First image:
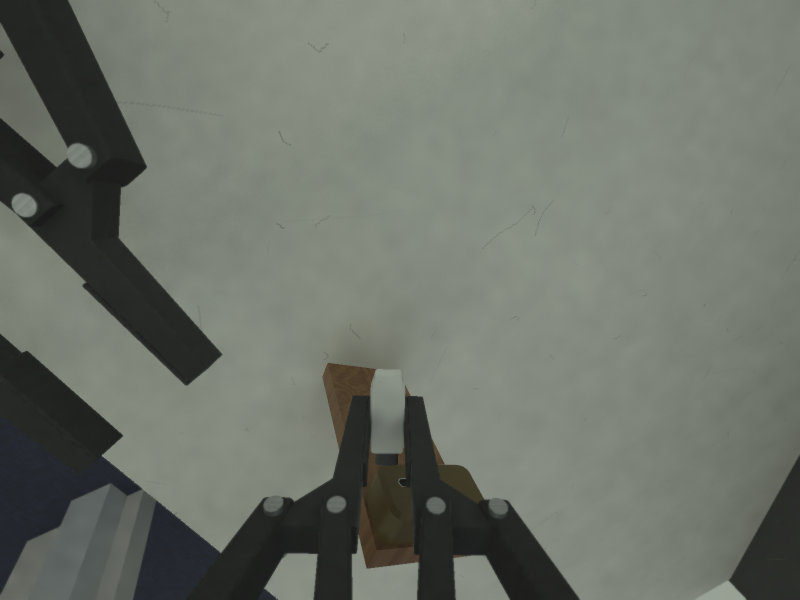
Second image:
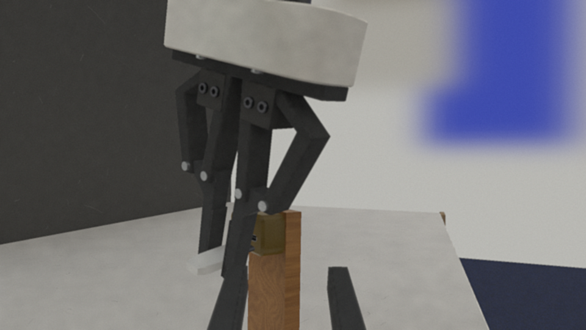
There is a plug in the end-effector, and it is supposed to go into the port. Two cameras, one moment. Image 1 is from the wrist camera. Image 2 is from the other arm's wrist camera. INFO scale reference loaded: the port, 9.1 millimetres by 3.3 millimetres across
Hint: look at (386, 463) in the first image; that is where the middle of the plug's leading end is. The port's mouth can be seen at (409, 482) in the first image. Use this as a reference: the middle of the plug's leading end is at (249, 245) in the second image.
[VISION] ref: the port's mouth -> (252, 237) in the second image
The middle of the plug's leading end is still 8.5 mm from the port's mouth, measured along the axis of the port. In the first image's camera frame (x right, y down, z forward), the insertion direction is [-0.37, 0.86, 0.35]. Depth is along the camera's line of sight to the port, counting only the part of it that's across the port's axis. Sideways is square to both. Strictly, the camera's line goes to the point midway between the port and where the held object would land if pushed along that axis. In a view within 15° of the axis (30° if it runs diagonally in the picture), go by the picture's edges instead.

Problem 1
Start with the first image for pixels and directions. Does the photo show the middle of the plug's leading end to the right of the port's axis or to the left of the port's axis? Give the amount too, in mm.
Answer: Left, 10.8 mm
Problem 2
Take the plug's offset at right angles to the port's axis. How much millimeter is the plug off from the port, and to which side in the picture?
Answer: 10.8 mm to the left
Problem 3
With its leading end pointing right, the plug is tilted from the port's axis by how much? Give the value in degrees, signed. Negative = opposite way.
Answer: 19
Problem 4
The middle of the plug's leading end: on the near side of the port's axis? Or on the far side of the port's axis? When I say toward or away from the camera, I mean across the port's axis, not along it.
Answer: Near side
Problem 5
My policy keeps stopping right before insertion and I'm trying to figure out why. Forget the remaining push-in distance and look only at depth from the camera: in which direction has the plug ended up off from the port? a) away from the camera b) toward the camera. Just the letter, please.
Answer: b
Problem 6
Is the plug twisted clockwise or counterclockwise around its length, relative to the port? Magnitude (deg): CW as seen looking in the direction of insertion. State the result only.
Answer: Clockwise, 19°
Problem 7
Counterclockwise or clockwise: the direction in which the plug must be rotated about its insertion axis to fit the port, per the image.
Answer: counterclockwise
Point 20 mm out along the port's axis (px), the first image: (430, 445)
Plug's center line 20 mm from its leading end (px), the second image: (222, 256)
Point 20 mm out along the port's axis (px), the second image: (221, 240)
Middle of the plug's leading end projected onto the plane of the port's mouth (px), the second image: (263, 244)
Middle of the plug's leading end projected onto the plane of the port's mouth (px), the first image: (378, 479)
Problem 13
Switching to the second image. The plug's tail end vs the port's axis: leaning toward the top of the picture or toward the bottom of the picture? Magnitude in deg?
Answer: Down, 11°
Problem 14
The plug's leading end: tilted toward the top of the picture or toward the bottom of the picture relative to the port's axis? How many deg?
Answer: Up, 11°
